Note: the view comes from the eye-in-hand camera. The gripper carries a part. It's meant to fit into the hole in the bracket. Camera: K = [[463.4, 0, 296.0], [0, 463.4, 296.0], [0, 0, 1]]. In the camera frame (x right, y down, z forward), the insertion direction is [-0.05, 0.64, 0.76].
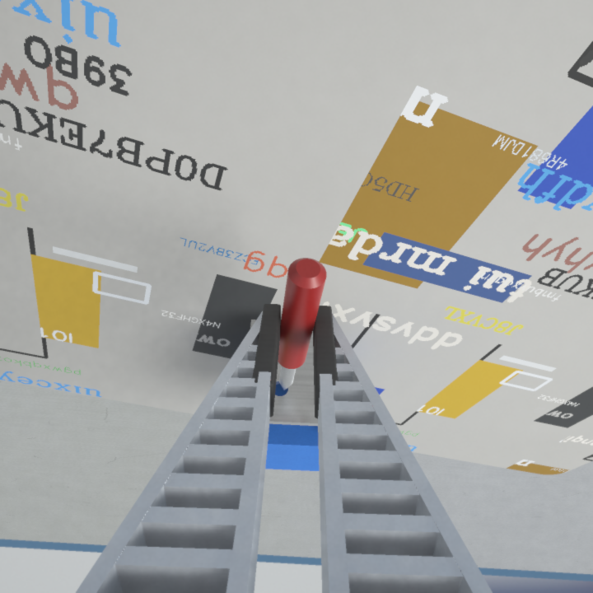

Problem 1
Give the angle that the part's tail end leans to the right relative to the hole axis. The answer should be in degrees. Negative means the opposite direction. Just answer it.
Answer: 3
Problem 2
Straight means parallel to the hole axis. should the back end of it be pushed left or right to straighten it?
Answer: left
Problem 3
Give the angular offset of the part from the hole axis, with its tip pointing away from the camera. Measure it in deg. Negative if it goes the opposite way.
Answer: 5
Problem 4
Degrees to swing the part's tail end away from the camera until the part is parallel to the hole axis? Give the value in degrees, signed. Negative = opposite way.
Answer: 5
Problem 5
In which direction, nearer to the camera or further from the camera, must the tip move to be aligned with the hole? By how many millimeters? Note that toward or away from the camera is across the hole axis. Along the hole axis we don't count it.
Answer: 0.2 mm further
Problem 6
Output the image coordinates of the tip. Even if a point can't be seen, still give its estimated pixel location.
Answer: (284, 389)
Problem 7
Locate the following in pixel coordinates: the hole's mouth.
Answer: (279, 388)
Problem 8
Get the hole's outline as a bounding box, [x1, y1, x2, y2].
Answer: [271, 381, 288, 396]
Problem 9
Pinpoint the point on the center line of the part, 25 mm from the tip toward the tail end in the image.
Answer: (290, 360)
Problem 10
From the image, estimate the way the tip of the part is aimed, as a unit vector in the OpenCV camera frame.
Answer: [-0.10, 0.57, 0.81]
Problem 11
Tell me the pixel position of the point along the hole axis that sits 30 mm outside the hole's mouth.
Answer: (281, 347)
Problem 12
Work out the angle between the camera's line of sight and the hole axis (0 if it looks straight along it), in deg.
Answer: 29
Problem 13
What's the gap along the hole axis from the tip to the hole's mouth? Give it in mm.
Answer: 0.2 mm
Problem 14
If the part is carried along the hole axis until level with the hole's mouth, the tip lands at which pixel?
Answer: (284, 389)
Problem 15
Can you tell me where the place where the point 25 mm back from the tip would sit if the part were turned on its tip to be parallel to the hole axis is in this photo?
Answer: (286, 355)
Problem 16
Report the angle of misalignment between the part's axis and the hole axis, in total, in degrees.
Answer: 6
